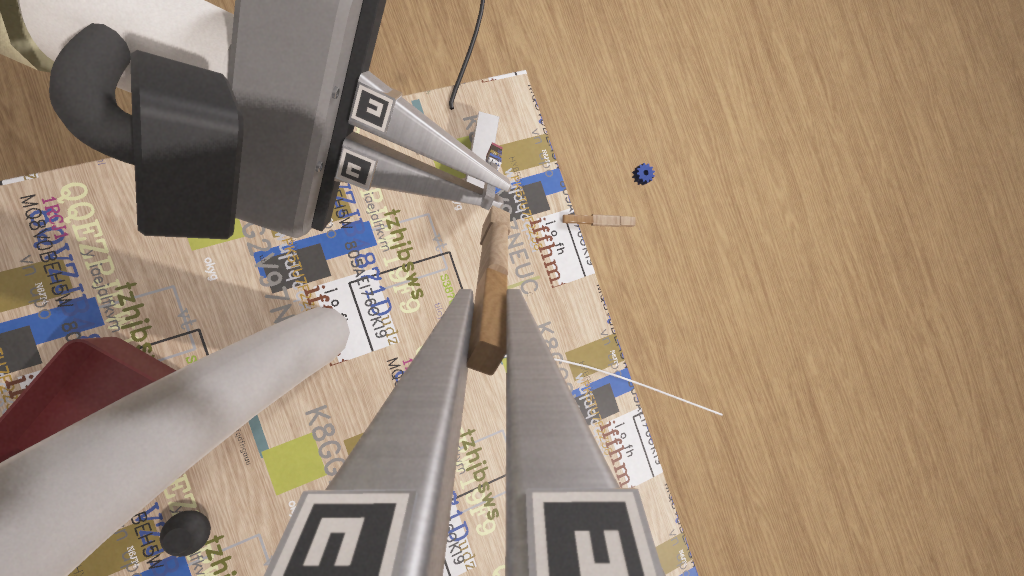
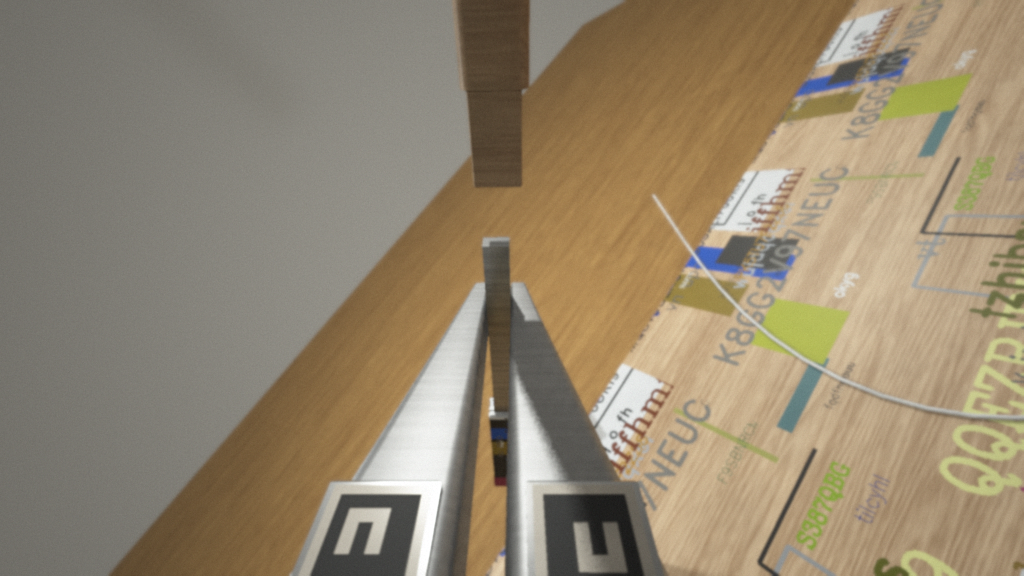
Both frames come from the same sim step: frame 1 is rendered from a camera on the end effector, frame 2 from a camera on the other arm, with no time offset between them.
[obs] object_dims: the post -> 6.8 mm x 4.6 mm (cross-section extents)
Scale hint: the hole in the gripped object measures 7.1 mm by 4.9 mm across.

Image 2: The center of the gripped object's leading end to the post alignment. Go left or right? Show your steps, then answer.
Leading end at (498, 180), post at (496, 241)
Gap along the axis ≈ 13.8 mm
Pushed straight on, it lands at (500, 231)
Its miss has a component of 5.2 px right
Scale that way ≈ 3.87 px/mm
Offset = 5.2 / 3.87 = 1.3 mm
So: left

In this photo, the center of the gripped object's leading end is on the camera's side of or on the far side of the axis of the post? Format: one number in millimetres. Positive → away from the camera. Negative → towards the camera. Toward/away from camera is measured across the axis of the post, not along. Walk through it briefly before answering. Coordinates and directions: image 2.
Image 2: leading end at (498, 180), post at (496, 241)
Image 1: leading end at (496, 219), post at (487, 202)
Let g be the gap along the axis, d the offset away from image 2's camera, and s the offset to the right in image 2
s ≈ 1.3 mm
In image 2 it looks 14.8 mm out along the axis: 0.87 g + 0.5 d = 14.8
In image 1 it looks 5.1 mm across the axis (right is positive): 0.97 d - 0.22 s = 5.1
Solving: g = 13.8 mm, d = 5.6 mm
So: 5.6

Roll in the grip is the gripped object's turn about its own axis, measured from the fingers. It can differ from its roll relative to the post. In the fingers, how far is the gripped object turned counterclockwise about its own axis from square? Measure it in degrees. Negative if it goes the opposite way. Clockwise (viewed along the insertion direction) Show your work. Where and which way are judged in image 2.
Across its leading end, its midline runs from (475, 180) to (522, 180)
Square in the fingers, that would run from (476, 184) to (519, 176)
So it's rolled about 26° clockwise
So: -26
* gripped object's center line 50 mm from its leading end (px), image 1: (492, 271)
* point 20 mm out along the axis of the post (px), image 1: (485, 217)
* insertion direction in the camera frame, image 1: [-0.01, -0.52, 0.85]
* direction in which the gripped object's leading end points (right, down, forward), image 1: [-0.01, -0.52, 0.86]
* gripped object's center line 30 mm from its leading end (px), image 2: (492, 33)
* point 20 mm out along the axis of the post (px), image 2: (492, 163)
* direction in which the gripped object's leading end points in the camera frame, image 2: [0.02, 0.80, 0.60]
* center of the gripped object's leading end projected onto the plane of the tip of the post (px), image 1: (497, 209)
